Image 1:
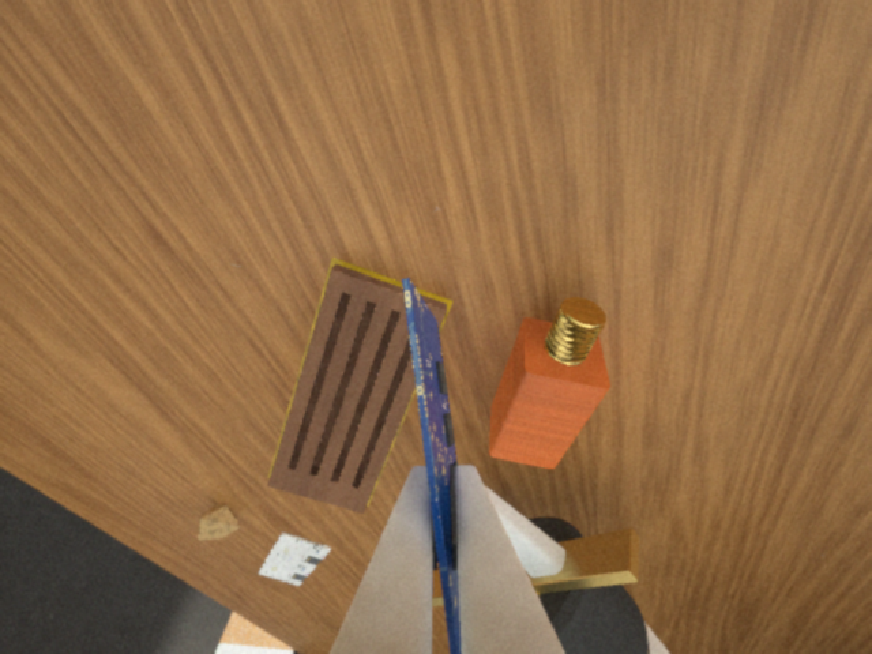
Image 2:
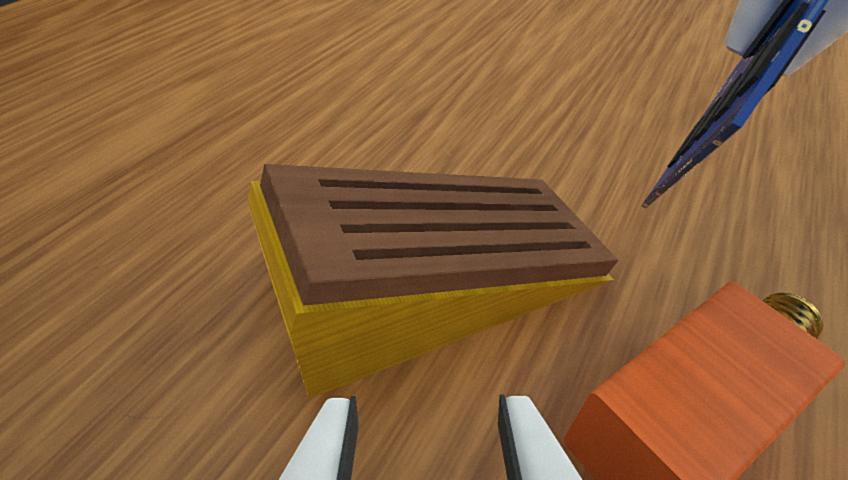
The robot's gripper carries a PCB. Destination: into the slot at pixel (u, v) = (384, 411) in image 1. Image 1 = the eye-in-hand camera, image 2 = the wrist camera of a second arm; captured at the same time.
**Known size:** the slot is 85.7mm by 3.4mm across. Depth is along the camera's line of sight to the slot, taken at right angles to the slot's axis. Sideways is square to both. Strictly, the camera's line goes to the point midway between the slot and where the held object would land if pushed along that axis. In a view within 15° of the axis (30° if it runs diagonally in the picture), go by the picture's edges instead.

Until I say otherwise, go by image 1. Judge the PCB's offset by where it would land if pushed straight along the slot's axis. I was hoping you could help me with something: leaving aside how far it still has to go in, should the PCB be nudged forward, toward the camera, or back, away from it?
back

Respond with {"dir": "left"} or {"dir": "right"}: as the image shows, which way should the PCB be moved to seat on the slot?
{"dir": "left"}

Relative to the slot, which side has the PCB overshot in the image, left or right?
Right

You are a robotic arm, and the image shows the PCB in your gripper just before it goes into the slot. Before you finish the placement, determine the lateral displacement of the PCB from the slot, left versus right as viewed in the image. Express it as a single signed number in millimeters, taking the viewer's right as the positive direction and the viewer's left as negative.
+25.6 mm

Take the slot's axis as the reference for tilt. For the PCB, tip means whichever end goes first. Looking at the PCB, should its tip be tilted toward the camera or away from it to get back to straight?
toward

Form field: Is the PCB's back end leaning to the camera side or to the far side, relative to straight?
The back end leans 31° to the camera side.

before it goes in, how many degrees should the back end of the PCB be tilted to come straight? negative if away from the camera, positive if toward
-31°

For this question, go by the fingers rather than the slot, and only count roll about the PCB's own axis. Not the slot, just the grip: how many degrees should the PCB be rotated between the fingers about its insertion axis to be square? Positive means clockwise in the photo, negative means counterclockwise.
7°

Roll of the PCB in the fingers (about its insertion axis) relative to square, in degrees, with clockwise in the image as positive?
-7°

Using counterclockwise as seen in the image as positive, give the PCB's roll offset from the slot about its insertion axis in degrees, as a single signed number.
31

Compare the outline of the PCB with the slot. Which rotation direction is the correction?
Clockwise

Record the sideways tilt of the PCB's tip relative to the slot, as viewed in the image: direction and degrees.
Right, 9°

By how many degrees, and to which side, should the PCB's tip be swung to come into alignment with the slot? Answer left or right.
9 degrees, left

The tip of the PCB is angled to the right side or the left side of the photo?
It is angled to the right side.
